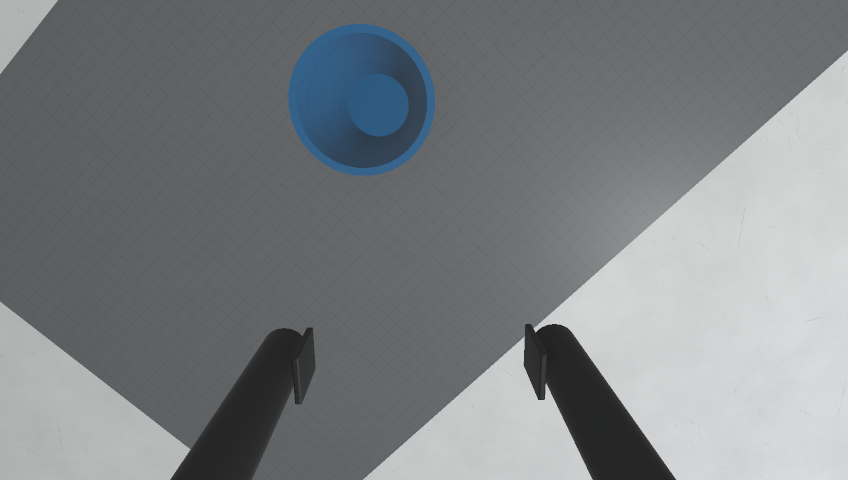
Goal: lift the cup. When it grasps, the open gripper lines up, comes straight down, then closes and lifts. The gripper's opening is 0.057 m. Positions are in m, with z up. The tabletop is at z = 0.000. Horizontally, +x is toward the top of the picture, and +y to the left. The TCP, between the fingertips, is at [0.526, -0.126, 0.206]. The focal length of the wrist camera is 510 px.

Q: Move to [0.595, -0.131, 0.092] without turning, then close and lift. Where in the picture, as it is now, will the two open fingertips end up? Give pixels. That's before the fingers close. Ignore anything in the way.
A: [365, 98] and [489, 96]

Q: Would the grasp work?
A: Yes
